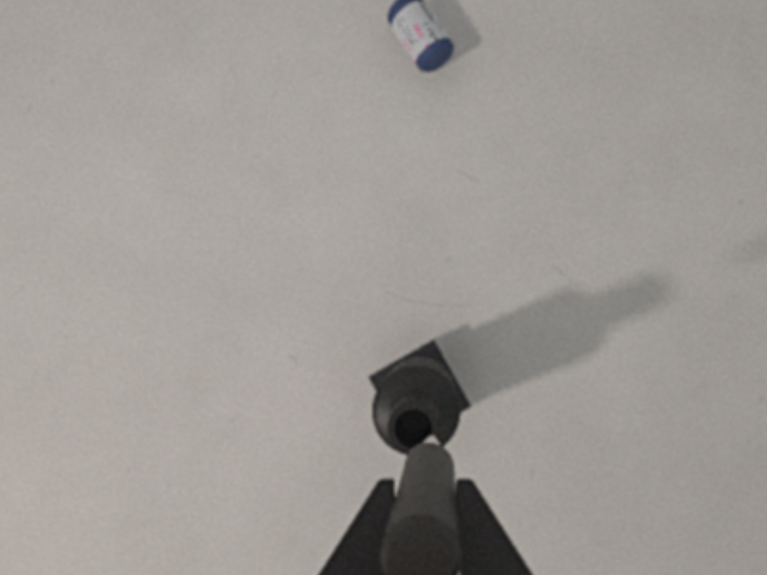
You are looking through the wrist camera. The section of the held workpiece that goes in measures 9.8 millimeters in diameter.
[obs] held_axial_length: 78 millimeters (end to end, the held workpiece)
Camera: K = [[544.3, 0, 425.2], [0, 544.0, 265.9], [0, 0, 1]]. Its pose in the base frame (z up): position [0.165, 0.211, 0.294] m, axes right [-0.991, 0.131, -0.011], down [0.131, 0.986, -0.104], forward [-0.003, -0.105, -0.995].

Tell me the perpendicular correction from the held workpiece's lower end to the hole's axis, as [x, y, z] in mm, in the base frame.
[6.3, 0.9, 0.0]
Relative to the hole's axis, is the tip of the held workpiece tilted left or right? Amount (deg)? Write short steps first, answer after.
Tip at (432, 439)
50 mm back along its center line: (426, 496)
If it were straight, that would be at (432, 496)
The difference has a component of 5.4 px left
At about 5.34 px/mm, that's 5.4 / 5.34 = 1.0 mm
Its tail end leans asin(1.0 / 50) = 1° that way, so its tip points right
=> 1° right
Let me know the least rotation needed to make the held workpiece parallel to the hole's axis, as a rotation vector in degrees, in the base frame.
[0, -1, 0]
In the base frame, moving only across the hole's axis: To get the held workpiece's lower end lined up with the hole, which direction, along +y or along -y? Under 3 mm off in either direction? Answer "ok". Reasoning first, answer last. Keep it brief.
Move right ≈ -6.1 mm, along [-0.99, 0.13, 0.00]
Move toward the bottom of the picture ≈ 1.7 mm, along [0.13, 0.99, 0.00]
y: -6.1 × 0.13 + 1.7 × 0.99 = 0.9 mm
=> ok
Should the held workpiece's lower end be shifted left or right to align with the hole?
Left
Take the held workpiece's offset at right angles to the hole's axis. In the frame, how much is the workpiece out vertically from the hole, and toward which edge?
1.7 mm, toward the top edge
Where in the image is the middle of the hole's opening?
(413, 428)
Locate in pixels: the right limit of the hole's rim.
(432, 428)
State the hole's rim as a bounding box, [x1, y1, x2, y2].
[394, 409, 432, 448]
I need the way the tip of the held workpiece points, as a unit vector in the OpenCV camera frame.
[0.03, 0.10, 0.99]
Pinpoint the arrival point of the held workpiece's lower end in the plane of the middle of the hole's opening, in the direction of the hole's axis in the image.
(431, 423)
